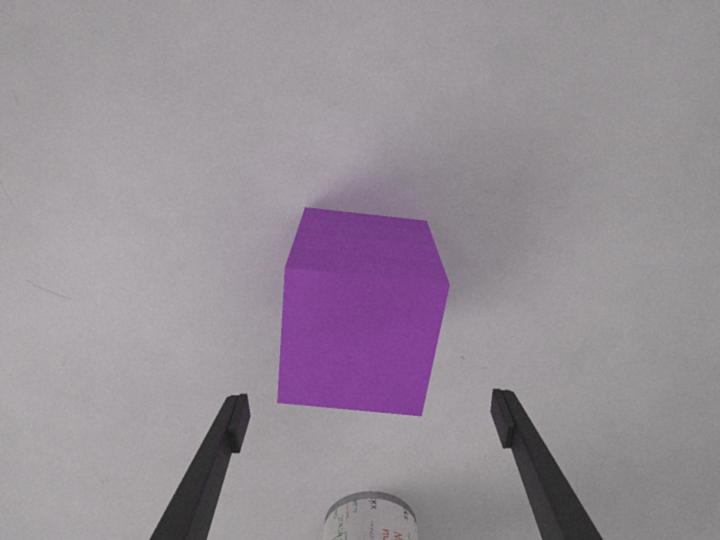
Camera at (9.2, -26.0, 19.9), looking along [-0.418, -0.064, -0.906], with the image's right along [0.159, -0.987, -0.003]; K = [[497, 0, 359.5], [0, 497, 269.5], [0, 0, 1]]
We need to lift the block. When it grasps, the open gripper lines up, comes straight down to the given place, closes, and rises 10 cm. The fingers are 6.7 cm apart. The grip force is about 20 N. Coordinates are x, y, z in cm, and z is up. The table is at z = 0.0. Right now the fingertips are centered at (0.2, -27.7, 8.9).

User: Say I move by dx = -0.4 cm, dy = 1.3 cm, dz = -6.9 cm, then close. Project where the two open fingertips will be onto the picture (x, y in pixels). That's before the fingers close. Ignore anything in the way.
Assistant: (250, 295) and (416, 291)

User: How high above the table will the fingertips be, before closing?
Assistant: 2.1 cm

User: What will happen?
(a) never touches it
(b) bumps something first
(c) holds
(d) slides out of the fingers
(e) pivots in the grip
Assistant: b
